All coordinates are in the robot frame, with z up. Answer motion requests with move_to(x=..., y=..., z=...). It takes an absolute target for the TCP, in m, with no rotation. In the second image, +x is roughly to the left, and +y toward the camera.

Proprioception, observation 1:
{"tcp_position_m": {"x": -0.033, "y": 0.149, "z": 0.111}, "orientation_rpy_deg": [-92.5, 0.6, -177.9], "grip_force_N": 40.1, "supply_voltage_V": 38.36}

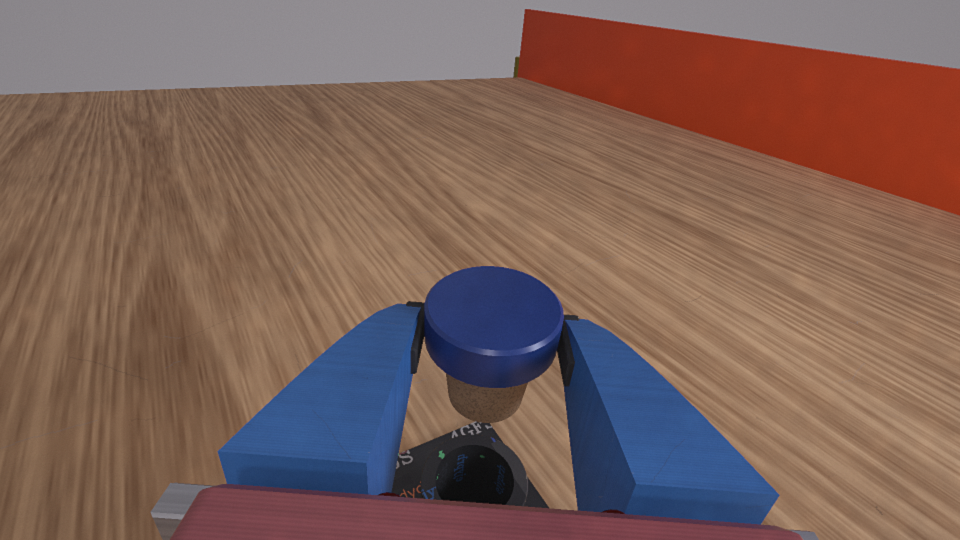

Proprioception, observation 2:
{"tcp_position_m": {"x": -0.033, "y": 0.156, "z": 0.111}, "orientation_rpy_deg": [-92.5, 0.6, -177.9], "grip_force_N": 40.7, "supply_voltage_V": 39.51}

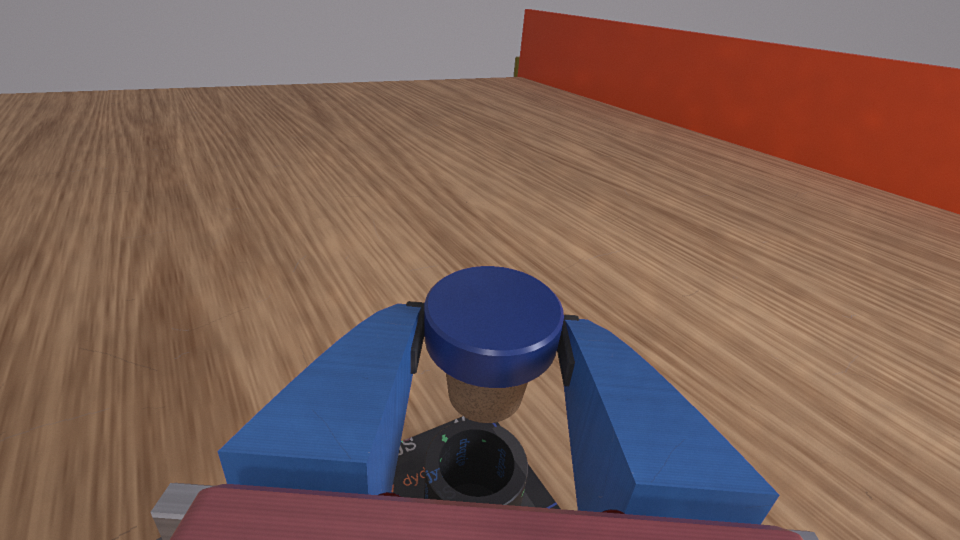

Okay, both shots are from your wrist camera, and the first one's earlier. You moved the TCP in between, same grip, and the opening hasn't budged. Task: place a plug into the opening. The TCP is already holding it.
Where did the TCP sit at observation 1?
{"x": -0.033, "y": 0.149, "z": 0.111}
